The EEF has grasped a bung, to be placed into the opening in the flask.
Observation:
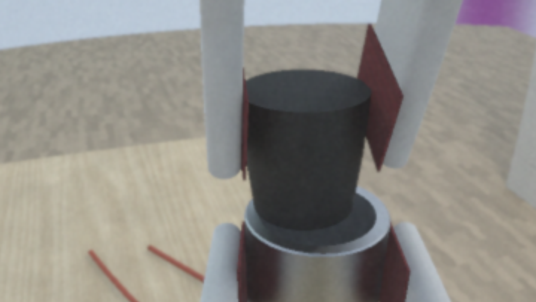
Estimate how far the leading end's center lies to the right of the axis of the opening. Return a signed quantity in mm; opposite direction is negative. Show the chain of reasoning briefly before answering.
Leading end at [303, 202], opening at [317, 211]
Gap along the axis ≈ 0.4 mm
Pushed straight in, it lands at [303, 204]
Its miss has a component of 14.9 px to the left
Scale that way ≈ 4.44 px/mm
Offset = 14.9 / 4.44 = 3.4 mm
Answer: -3.4
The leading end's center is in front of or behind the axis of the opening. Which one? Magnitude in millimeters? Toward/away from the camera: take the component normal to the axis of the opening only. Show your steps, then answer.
Leading end at [303, 202], opening at [317, 211]
Gap along the axis ≈ 0.4 mm
Pushed straight in, it lands at [303, 204]
Its miss has a component of 7.0 px away from the viewer
Scale that way ≈ 2.3 px/mm
Offset = 7.0 / 2.3 = 3.0 mm
Answer: 3.0 mm behind
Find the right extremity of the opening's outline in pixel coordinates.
[376, 214]
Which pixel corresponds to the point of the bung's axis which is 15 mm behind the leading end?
[304, 142]
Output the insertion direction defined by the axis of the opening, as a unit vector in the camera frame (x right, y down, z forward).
[0.00, 0.87, 0.49]
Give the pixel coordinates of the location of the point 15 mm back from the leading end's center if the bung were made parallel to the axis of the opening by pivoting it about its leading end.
[305, 142]
